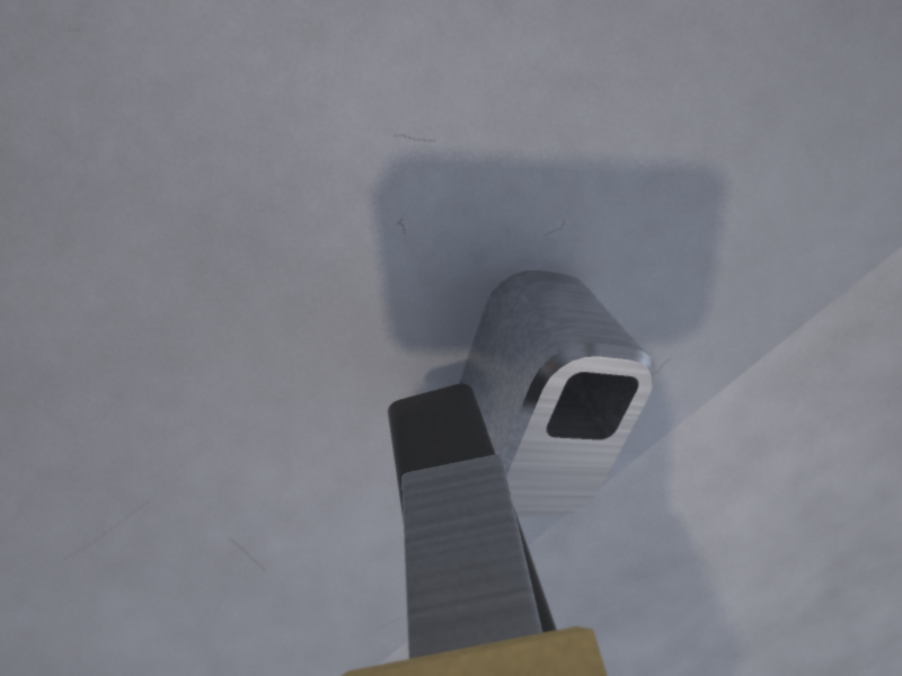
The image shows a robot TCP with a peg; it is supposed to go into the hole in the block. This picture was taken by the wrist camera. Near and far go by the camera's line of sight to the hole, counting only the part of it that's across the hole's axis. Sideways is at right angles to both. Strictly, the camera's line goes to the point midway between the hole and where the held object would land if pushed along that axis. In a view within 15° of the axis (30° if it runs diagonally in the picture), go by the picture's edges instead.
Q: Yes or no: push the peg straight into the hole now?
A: No. Tilt the peg's back end 2.5° to the right and 2.2° further from the camera, pivoting on its tip. Turn it 26.4° clockwise, as seen from its back end. Shift the peg 2.67 cm to the right and 1.64 cm further from the camera. Then guide it straight in.
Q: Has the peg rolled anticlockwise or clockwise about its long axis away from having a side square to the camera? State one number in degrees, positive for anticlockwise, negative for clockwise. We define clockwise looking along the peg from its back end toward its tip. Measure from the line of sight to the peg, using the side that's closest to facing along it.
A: 1.3
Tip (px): (437, 424)
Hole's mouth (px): (592, 407)
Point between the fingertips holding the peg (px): (469, 533)
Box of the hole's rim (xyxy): [541, 370, 643, 440]
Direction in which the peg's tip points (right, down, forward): [-0.18, -0.53, 0.83]
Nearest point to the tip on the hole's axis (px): (598, 416)
